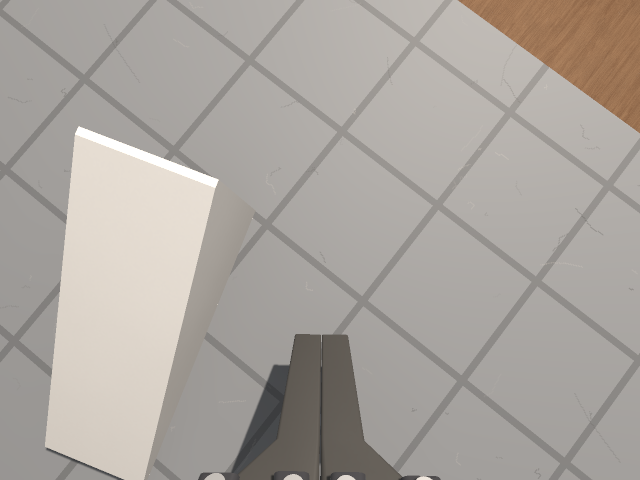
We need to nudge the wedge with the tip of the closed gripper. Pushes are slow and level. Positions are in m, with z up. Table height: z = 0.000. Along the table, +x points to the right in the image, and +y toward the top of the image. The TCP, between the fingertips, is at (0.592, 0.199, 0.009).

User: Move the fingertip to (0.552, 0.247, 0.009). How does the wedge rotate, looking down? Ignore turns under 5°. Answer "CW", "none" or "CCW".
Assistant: CCW

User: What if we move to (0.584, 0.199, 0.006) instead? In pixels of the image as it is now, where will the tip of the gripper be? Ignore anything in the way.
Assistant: (296, 358)

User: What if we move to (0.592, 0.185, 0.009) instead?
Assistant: (321, 408)

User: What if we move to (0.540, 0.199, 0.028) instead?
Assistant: (119, 379)

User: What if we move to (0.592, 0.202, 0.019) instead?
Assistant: (322, 358)

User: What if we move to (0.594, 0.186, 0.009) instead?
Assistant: (328, 403)
